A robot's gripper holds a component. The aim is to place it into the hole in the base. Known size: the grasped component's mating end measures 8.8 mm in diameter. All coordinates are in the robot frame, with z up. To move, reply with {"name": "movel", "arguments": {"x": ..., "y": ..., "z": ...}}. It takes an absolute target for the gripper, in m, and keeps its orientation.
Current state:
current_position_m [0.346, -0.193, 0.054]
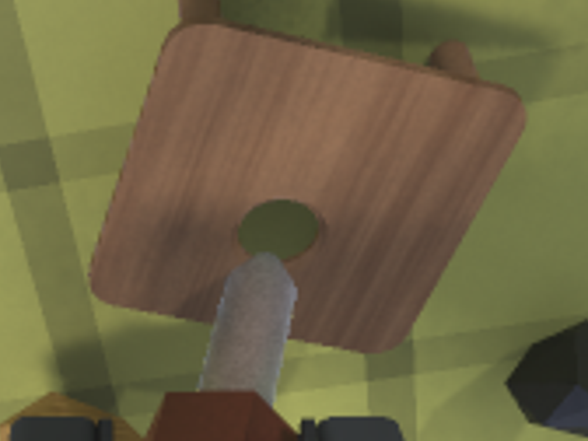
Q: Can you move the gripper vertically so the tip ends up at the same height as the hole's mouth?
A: {"name": "movel", "arguments": {"x": 0.346, "y": -0.193, "z": 0.052}}

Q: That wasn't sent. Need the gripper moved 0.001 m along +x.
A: {"name": "movel", "arguments": {"x": 0.347, "y": -0.193, "z": 0.054}}
